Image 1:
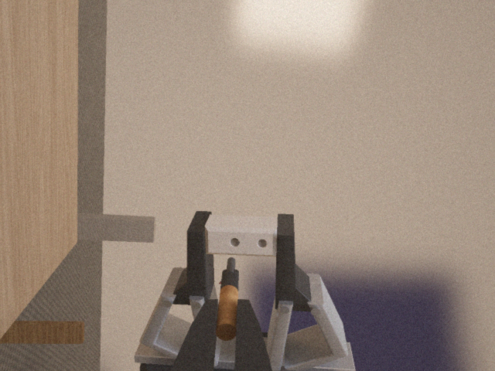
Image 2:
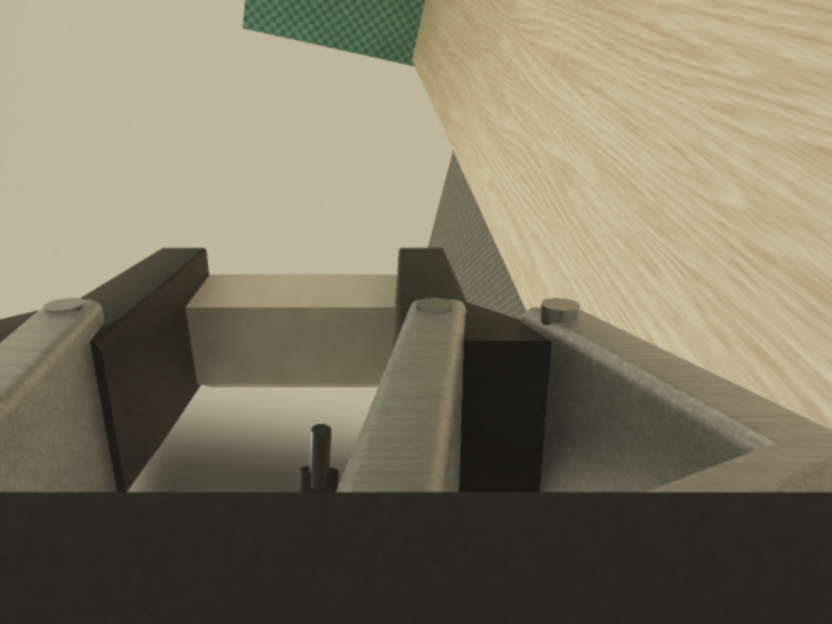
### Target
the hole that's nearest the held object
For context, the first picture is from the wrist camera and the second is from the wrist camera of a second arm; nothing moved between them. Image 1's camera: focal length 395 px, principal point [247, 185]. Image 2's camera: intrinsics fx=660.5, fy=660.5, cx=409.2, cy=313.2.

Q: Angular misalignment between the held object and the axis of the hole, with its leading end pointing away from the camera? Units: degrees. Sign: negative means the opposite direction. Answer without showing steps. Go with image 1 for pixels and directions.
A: -1

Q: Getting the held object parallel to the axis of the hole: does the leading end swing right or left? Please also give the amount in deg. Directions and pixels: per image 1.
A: Right, 5°

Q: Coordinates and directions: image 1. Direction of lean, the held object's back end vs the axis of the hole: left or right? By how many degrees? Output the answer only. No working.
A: Right, 5°

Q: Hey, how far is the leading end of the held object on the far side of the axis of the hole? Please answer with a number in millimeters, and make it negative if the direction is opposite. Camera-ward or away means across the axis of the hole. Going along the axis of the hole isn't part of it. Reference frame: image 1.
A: 4.3

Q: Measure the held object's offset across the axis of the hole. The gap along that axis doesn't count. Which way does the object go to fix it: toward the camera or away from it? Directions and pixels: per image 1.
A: Toward the camera, 4.3 mm.
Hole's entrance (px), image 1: [234, 242]
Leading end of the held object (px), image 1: [231, 260]
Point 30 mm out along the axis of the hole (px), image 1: [225, 275]
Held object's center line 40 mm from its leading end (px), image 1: [227, 318]
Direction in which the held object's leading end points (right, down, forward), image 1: [0.00, -0.34, 0.94]
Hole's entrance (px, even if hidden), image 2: [319, 370]
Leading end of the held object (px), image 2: [321, 429]
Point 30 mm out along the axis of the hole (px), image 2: [327, 500]
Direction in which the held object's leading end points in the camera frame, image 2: [0.09, -0.92, -0.39]
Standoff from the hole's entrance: 9.7 mm
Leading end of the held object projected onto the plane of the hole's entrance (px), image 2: [318, 383]
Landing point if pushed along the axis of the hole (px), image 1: [234, 250]

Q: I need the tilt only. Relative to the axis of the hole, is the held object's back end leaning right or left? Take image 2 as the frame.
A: Left

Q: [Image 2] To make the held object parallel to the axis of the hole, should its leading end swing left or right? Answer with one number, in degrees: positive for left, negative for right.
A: 5
